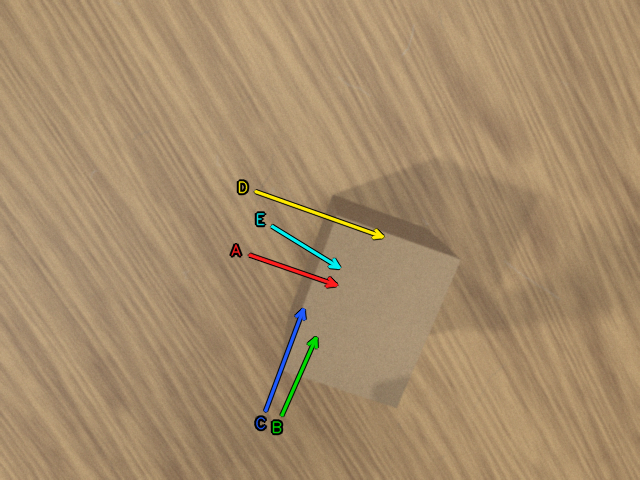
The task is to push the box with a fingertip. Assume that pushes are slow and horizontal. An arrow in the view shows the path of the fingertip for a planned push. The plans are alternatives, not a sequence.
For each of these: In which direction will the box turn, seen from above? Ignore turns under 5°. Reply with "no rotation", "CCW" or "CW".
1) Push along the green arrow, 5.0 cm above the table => CW
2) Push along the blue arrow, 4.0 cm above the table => CW
